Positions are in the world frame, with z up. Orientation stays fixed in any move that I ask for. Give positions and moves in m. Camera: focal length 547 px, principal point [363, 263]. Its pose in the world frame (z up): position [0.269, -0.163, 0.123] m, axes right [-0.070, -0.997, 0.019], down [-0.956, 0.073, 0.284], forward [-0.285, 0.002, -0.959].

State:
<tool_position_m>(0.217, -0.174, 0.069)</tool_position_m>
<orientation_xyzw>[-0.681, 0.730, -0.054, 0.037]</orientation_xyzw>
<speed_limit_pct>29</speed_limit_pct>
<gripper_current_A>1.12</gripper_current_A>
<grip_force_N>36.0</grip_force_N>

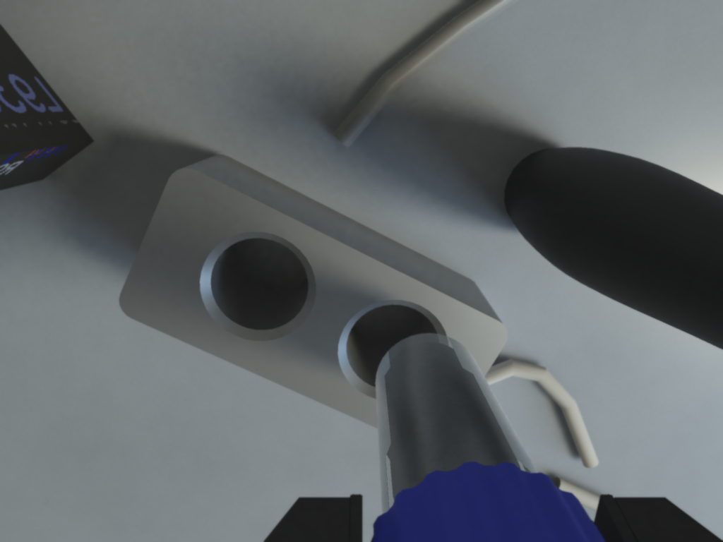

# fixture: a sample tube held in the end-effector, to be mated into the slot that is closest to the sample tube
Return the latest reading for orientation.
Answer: [-0.681, 0.730, -0.054, 0.037]

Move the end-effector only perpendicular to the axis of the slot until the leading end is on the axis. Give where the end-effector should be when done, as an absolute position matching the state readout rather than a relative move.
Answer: (0.217, -0.168, 0.069)

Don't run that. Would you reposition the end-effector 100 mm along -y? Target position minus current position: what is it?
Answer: (0.000, -0.100, 0.000)
